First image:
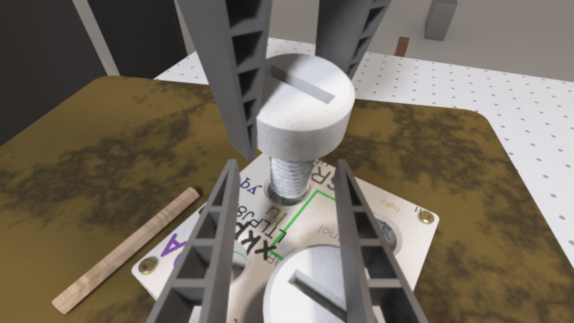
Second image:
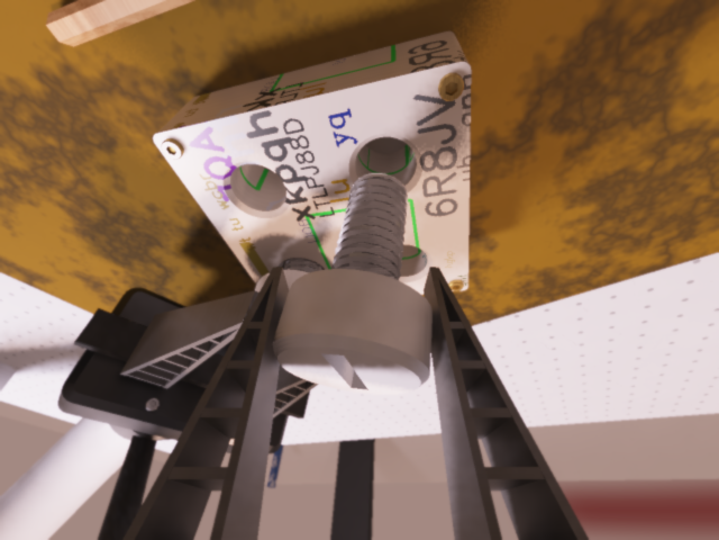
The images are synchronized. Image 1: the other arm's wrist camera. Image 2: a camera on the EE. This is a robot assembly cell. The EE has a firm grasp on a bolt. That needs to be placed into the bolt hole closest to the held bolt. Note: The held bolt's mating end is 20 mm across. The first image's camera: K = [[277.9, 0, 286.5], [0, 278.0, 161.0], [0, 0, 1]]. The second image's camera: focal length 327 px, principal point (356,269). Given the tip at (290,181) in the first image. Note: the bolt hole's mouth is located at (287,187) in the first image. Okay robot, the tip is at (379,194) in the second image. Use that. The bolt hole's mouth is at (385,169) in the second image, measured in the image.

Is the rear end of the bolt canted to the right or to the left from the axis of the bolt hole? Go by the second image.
left
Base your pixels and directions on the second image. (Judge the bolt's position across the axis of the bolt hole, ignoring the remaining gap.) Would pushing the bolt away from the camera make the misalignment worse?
Yes
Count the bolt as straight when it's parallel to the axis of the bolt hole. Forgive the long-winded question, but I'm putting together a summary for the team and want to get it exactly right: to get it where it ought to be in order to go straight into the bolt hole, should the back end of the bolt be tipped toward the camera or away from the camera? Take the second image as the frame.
Toward
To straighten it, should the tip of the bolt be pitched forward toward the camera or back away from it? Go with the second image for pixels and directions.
The tip should be pitched back away from the camera.
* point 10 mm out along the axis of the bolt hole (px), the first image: (287,174)
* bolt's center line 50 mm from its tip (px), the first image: (296,107)
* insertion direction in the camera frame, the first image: [0.00, 0.72, 0.69]
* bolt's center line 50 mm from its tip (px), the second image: (355,333)
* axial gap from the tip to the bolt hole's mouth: 9.0 mm
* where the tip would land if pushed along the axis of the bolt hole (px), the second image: (379,179)
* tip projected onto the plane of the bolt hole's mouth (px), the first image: (290,193)
